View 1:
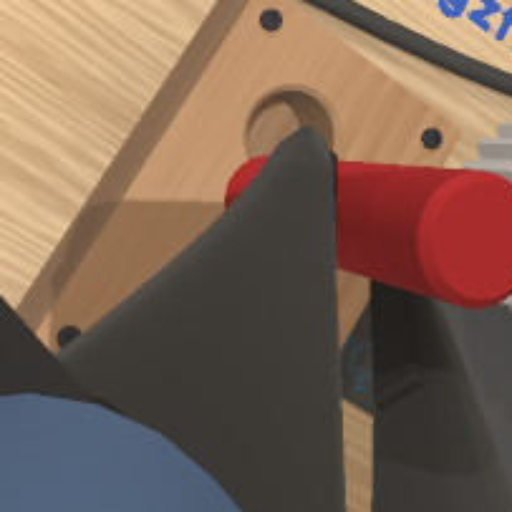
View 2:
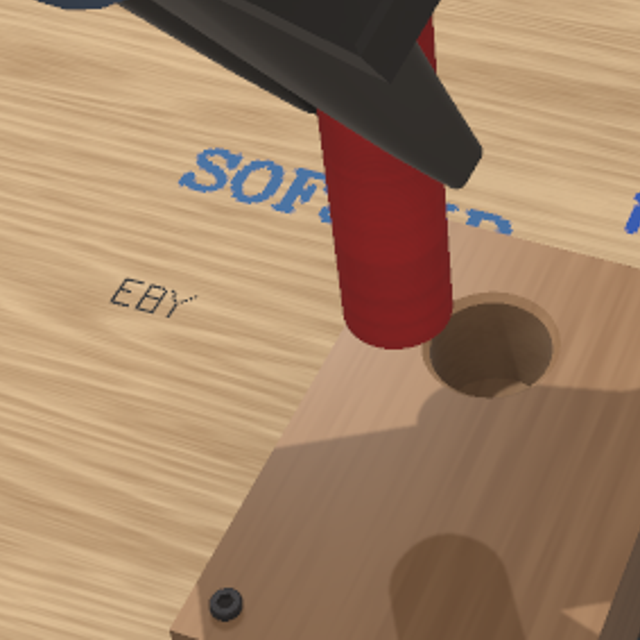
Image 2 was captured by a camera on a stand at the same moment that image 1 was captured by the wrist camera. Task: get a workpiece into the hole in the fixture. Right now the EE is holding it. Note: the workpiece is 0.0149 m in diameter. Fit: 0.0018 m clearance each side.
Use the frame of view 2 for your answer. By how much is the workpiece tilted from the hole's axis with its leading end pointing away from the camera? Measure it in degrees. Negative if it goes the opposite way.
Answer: 0
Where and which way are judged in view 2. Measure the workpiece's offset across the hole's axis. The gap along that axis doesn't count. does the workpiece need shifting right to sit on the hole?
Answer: yes
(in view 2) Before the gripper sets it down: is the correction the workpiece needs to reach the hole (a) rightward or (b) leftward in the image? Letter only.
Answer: a
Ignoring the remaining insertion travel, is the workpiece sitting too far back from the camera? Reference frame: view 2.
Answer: No.
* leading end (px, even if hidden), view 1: [264, 199]
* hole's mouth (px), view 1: [293, 137]
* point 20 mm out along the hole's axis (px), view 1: [336, 138]
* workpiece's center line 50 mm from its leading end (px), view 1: [405, 225]
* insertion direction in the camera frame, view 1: [-0.35, 0.06, 0.94]
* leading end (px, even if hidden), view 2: [398, 312]
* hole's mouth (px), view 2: [490, 344]
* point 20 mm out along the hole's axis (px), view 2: [486, 250]
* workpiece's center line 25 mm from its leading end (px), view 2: [385, 180]
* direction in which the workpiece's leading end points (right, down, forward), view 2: [0.01, 0.75, 0.67]
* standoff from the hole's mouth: 22 mm
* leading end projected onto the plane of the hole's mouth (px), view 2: [409, 415]
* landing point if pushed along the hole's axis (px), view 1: [223, 191]
